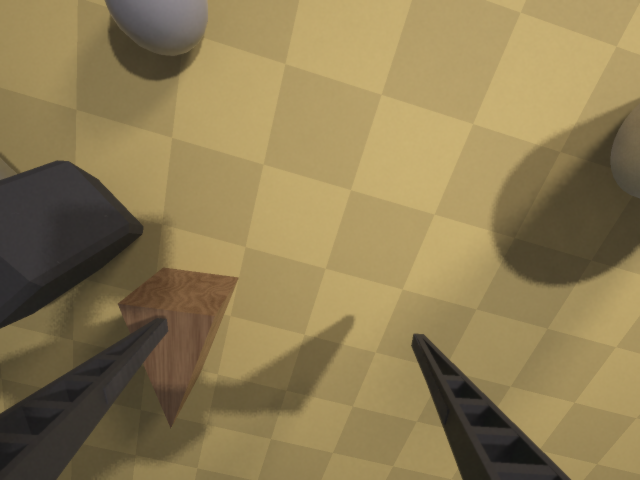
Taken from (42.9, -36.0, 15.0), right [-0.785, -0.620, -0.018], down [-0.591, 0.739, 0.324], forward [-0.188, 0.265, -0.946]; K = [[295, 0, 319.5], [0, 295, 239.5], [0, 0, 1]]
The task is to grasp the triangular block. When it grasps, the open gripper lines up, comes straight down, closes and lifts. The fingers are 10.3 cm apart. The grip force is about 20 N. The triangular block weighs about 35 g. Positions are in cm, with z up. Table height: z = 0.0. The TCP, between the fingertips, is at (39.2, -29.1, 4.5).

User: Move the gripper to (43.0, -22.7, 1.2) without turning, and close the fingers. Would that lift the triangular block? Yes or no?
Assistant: Yes

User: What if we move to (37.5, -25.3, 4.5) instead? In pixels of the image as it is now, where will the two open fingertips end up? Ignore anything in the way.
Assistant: (160, 398) and (381, 411)

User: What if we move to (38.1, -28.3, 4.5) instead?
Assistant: (181, 351) and (417, 365)

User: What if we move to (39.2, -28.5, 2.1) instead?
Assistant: (185, 304) and (390, 317)
